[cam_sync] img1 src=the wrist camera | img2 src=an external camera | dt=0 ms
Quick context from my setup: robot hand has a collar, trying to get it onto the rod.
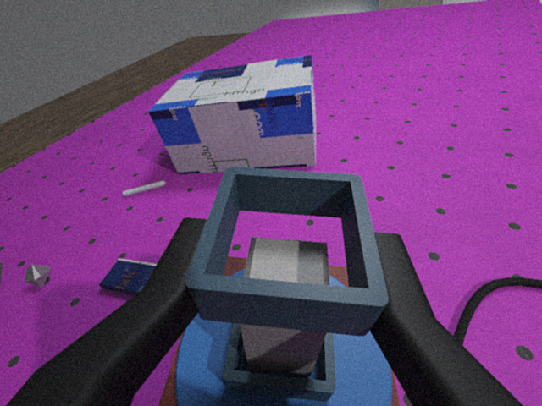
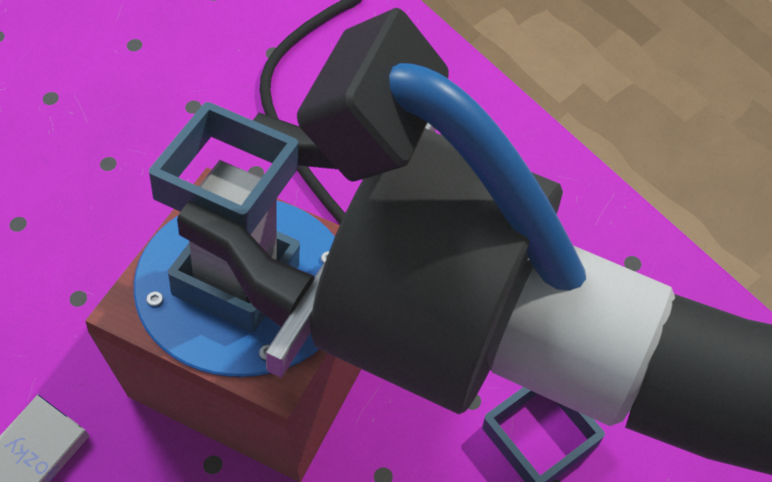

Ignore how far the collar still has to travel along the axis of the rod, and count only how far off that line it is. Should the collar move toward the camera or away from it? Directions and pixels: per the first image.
toward
